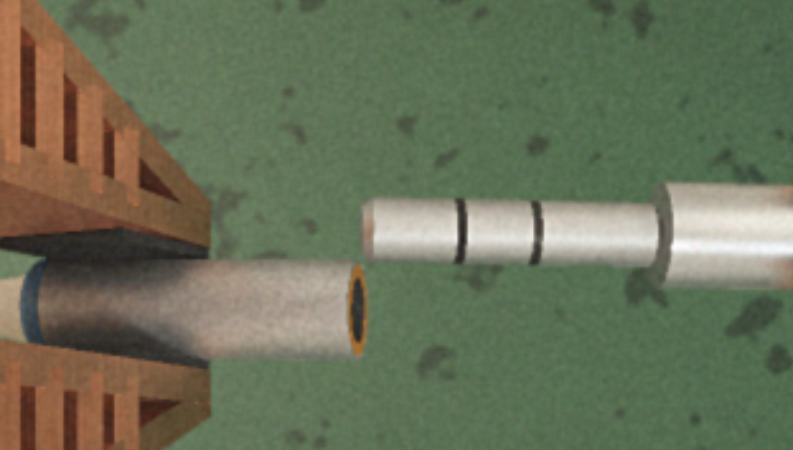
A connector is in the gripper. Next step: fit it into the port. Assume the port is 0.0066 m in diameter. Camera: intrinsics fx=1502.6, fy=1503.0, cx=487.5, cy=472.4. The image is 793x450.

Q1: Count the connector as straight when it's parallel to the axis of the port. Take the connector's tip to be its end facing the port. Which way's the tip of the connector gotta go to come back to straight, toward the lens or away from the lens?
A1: Away

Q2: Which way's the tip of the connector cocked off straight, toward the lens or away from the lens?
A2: Toward

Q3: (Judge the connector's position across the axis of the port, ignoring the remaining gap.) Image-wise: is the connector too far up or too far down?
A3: Too far up
